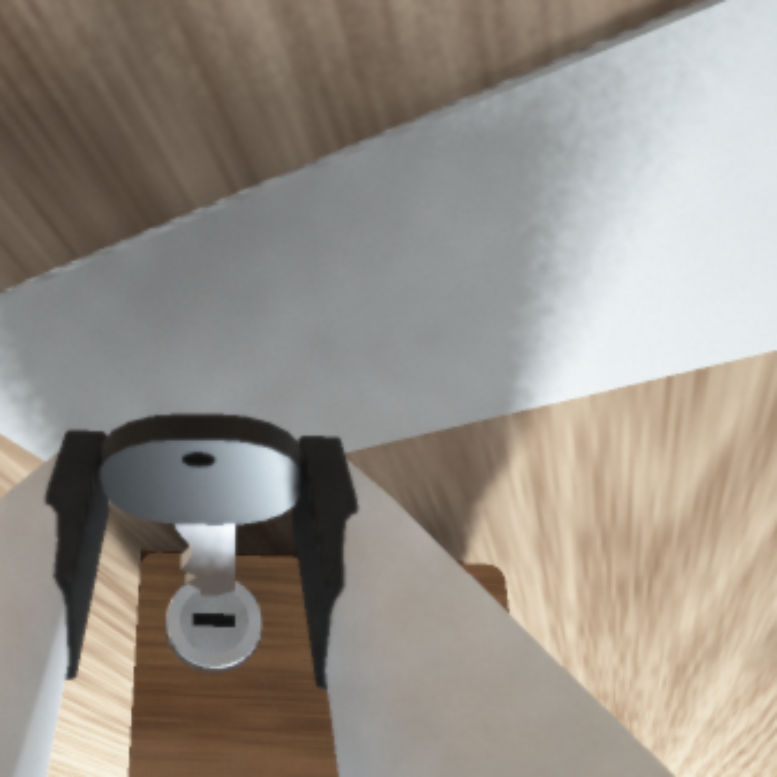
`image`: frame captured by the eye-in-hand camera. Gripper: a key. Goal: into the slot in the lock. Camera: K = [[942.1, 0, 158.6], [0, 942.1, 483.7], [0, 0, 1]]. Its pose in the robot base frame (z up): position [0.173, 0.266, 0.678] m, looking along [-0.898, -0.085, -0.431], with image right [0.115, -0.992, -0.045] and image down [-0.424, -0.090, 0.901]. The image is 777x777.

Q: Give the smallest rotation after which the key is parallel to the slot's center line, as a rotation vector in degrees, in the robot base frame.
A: [0, 0, -3]
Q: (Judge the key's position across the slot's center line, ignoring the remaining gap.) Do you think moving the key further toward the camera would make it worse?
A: Yes
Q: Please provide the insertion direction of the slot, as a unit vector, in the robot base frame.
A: [-0.99, -0.13, 0.00]
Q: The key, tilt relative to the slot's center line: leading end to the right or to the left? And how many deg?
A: right, 3°
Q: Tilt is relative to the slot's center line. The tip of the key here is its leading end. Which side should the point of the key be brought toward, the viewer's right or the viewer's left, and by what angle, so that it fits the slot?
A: The viewer's left, 3°
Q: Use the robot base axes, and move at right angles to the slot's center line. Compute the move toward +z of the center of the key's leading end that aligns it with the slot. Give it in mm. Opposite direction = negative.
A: -8.3
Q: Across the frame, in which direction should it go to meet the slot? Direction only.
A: right
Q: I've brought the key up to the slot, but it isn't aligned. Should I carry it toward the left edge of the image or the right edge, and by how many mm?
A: The right edge, 1.5 mm
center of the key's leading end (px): (209, 589)
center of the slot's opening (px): (214, 620)
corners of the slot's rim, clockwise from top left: (193, 612), (235, 614), (235, 627), (192, 625)
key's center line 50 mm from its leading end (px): (199, 452)
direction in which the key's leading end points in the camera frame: [0.07, 0.43, 0.90]
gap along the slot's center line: 43.3 mm
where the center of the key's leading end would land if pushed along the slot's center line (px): (202, 658)
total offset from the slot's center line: 8.6 mm
